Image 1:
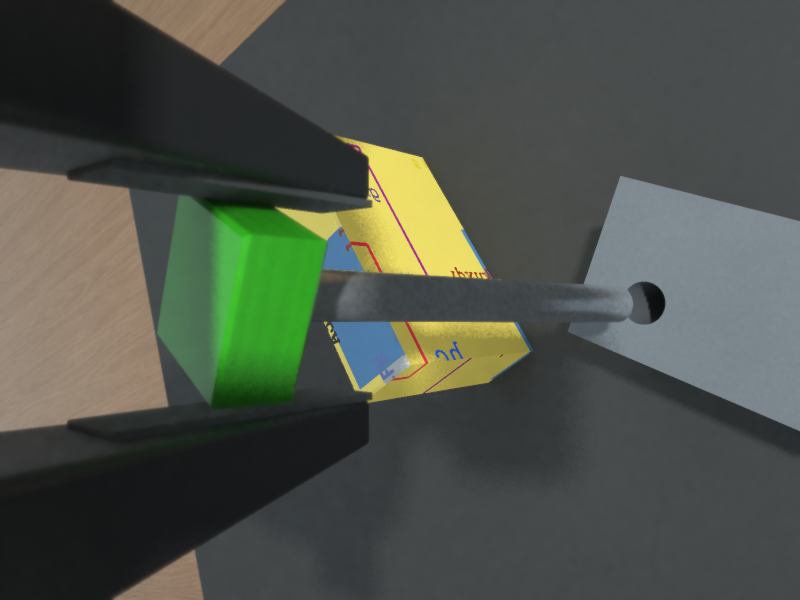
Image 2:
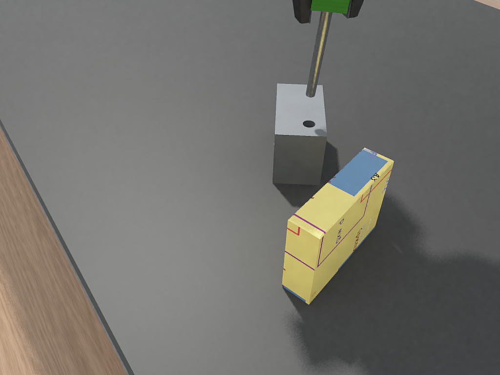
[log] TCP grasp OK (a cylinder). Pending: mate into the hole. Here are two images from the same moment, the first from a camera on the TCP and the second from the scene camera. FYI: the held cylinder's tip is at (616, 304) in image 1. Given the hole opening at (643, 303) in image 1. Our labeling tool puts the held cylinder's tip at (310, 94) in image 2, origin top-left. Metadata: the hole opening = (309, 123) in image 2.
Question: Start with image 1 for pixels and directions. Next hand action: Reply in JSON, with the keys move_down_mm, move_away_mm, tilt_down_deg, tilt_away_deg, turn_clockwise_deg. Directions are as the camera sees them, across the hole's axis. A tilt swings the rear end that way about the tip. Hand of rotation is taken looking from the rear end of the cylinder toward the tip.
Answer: {"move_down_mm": -0.2, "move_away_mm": 3.1, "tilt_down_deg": 1, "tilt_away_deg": -12, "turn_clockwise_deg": 0}
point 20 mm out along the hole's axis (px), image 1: (596, 303)
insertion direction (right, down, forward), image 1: [0.65, 0.00, 0.76]
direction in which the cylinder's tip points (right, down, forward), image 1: [0.79, 0.02, 0.62]
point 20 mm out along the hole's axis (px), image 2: (312, 96)
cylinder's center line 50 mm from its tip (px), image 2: (325, 20)
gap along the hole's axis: 0.019 m
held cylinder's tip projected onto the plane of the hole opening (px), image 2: (307, 121)
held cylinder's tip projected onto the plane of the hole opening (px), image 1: (660, 303)
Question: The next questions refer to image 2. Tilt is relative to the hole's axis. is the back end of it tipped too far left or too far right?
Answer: right
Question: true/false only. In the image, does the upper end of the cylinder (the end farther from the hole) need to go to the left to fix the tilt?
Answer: true
